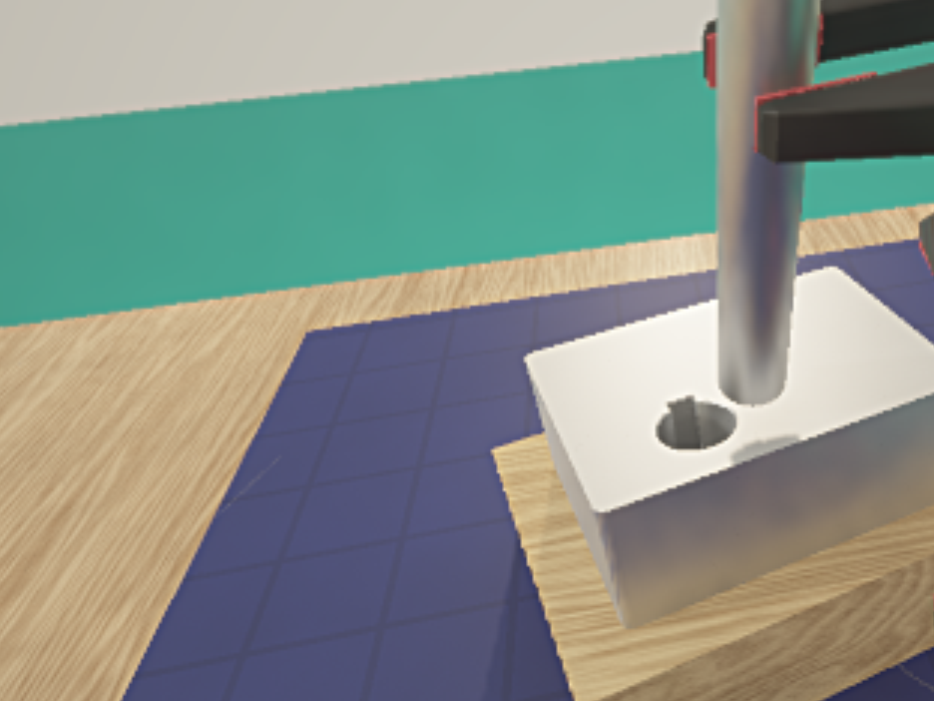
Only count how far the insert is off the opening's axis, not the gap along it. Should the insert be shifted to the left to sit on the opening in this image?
Yes

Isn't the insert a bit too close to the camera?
No

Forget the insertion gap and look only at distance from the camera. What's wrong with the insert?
Too far from the camera.

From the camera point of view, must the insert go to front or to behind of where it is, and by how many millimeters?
To front, 4.8 mm

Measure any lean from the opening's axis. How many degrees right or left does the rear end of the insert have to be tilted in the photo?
5° left.

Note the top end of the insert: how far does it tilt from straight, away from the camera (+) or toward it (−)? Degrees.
-17°

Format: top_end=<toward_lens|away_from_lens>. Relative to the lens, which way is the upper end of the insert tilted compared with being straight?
top_end=toward_lens
